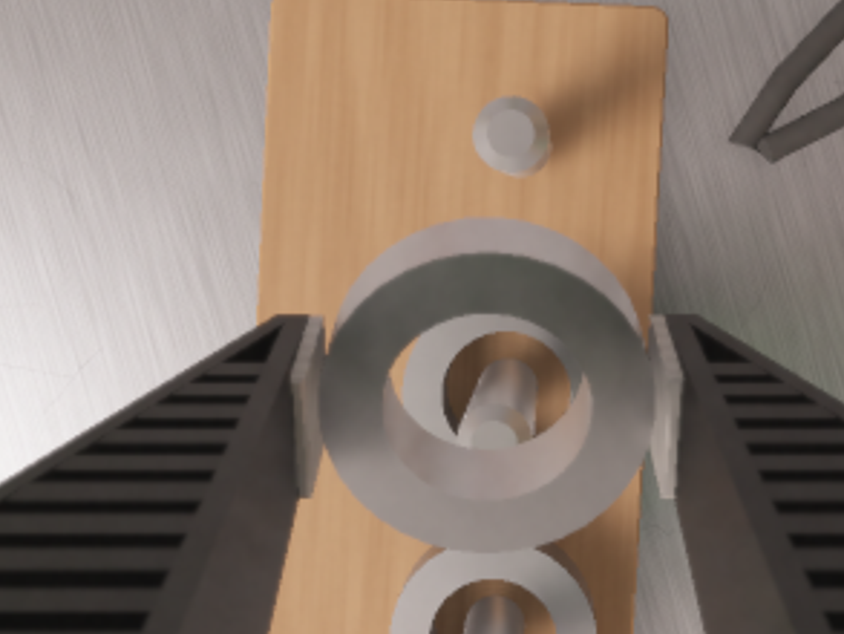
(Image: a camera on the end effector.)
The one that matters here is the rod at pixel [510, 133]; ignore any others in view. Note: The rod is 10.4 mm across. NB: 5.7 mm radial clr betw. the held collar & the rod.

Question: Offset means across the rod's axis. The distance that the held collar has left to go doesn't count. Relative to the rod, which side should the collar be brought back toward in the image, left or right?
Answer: Right

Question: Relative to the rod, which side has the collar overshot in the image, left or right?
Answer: Left

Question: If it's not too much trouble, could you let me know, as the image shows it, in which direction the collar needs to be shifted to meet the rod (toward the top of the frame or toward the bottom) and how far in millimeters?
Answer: Toward the top of the frame, 27 mm

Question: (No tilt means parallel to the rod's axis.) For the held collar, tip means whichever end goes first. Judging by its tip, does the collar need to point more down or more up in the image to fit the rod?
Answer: down

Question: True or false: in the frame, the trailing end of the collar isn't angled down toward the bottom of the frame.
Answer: False
